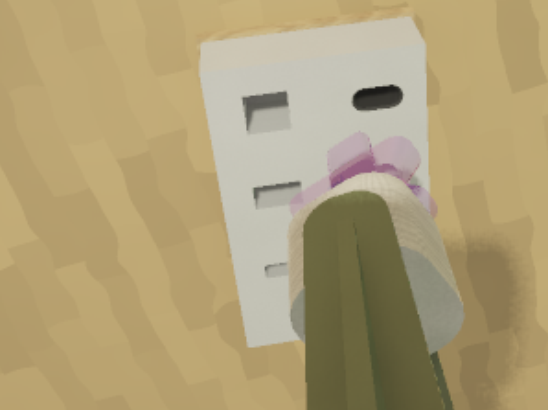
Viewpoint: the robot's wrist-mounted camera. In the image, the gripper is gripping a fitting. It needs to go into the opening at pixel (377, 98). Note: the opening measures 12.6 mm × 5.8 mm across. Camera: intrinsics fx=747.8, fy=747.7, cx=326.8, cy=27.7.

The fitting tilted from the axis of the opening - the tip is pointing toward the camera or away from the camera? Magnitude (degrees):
Away, 3°
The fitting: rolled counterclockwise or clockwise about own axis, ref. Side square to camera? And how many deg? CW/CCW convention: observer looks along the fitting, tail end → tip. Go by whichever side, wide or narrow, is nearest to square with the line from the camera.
Counterclockwise, 25°
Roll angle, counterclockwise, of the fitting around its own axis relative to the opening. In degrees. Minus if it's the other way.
+30
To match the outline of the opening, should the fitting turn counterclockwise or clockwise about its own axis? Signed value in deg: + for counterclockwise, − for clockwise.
-30
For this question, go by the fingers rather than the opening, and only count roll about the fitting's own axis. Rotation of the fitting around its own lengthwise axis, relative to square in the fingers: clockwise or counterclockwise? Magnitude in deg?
Counterclockwise, 17°
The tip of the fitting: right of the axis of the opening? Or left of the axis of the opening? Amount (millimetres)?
Left, 11 mm
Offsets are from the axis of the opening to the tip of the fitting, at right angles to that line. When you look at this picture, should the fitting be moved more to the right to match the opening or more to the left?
right
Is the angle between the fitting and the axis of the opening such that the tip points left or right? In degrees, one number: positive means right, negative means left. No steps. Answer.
+2
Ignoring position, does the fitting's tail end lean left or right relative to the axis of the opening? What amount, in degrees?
Left, 2°
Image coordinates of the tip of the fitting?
[347, 147]
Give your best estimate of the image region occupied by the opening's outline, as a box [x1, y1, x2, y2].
[354, 87, 400, 109]
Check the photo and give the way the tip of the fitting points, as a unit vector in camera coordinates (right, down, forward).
[-0.07, -0.39, 0.92]
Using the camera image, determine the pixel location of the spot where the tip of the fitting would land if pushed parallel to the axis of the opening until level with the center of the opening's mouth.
[337, 108]
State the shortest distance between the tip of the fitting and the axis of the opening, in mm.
11 mm
